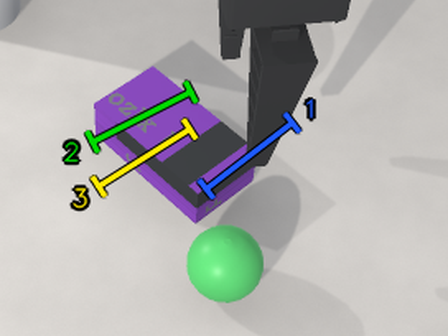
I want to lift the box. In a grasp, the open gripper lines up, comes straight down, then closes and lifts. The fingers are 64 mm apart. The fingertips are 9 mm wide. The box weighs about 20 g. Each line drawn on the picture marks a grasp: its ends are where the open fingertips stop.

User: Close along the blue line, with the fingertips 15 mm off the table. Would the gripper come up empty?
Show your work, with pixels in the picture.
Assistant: Open fingertips: [206, 189] and [292, 122]
Way in: a finger hits the box at [212, 183].
Answer: Yes.
